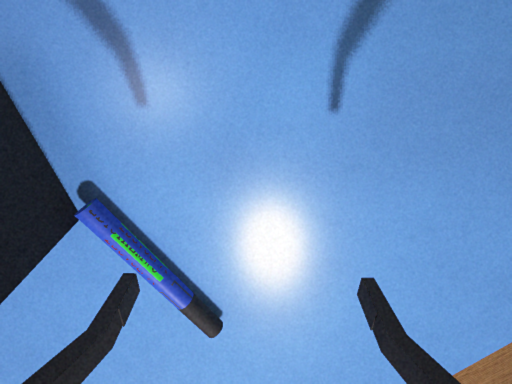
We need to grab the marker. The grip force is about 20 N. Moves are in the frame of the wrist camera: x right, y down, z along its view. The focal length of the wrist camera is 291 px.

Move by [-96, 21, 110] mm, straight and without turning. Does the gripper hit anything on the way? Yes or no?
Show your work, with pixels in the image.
Path of the gripper's tip: [249, 284] to [134, 266]
Height above the table: 73 mm to -14 mm
After 125 mm, a finger hits the table at [208, 264].
Answer: Yes
